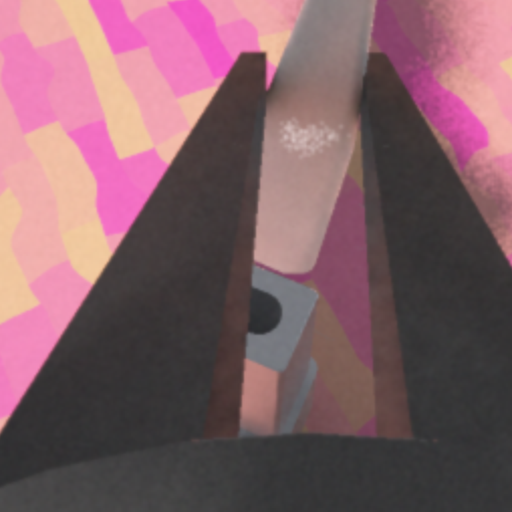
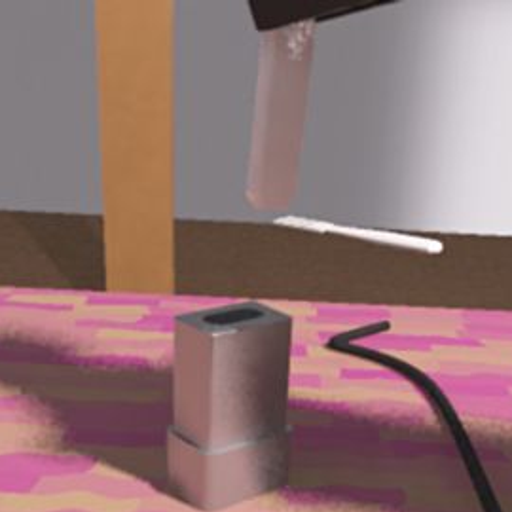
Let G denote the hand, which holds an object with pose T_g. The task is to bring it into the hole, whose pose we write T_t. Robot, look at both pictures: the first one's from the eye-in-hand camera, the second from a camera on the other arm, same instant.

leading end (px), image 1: (270, 258)
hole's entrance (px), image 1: (237, 303)
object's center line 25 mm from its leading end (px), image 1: (290, 185)
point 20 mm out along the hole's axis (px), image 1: (238, 254)
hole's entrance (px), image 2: (233, 316)
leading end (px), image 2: (269, 209)
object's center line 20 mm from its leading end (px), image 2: (278, 132)
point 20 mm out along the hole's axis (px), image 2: (236, 247)
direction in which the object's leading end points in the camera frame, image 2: [-0.12, 0.92, 0.38]
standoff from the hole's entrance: 30.5 mm
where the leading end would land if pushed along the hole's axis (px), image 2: (264, 315)
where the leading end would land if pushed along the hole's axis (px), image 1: (266, 334)

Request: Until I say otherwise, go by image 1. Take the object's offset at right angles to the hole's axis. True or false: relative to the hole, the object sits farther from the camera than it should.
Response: False

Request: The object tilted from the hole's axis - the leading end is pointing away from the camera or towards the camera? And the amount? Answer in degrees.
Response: 1° away

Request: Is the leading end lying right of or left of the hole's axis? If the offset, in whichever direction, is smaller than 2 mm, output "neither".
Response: right

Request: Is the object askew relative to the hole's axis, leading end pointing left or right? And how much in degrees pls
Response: 6° left

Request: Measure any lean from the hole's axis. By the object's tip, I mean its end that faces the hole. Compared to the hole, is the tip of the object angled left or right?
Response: Left.

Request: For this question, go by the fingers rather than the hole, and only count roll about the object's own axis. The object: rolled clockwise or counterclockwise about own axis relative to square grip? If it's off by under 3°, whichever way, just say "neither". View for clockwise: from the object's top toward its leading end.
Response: clockwise

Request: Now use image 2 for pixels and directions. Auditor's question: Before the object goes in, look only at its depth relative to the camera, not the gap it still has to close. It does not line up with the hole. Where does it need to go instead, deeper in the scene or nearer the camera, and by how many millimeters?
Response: Nearer the camera, 2.4 mm

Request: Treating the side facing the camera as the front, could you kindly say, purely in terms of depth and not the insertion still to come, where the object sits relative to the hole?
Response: Behind it
